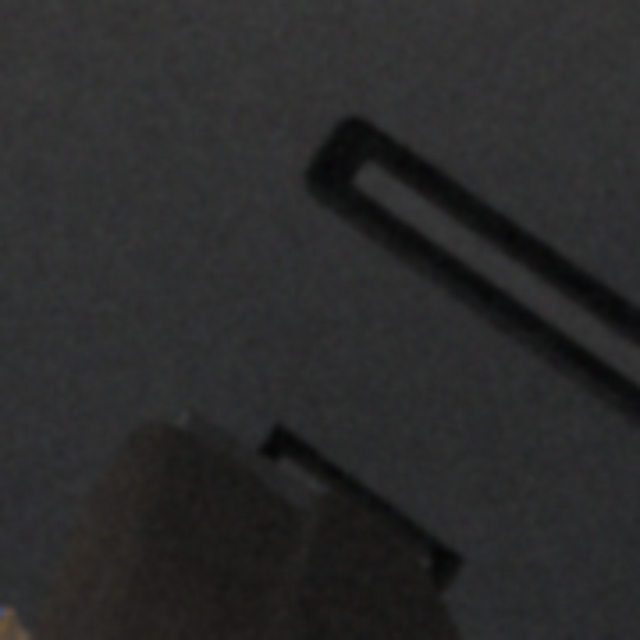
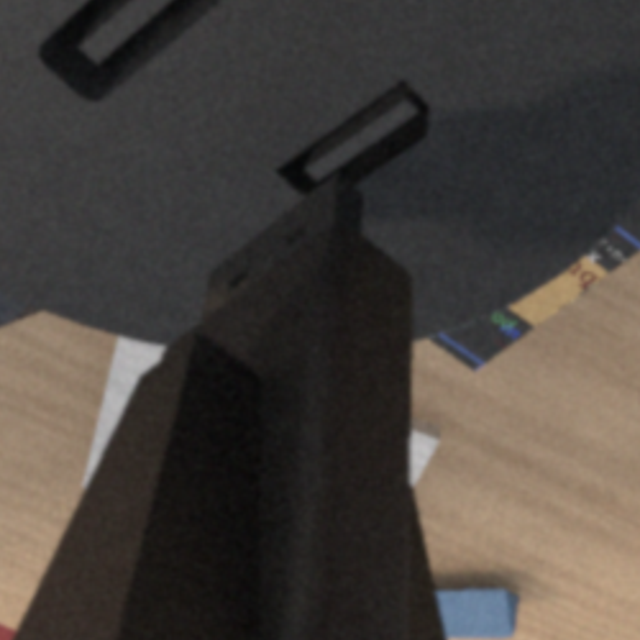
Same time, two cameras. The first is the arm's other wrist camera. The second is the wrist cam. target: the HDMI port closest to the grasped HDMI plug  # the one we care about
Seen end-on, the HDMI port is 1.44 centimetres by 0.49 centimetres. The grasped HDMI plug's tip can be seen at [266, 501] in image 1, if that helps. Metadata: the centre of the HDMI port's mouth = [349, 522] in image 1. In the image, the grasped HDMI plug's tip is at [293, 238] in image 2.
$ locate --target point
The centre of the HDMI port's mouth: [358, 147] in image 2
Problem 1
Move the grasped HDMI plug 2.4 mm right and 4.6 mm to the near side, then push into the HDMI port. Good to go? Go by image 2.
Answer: Not yet. Tilt the grasped HDMI plug's tail end 8° left and 4° to the far side, pivoting on its tip. Then make that move, and push it straight in.
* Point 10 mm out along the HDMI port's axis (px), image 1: [336, 565]
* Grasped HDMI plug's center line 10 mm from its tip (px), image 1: [256, 573]
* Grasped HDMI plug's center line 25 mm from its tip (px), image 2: [264, 493]
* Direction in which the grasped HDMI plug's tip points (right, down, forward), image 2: [0.00, -0.70, 0.71]
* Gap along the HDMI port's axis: 7.1 mm
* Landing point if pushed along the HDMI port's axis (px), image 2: [314, 180]
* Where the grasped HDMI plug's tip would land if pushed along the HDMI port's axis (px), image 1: [279, 474]
